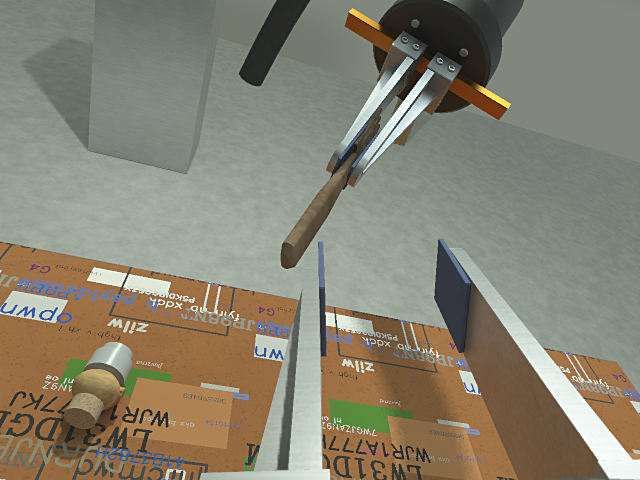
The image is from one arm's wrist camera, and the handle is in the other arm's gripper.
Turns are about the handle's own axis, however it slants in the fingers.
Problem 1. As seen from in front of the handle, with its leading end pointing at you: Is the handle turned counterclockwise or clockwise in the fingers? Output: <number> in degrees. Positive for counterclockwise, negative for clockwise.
17
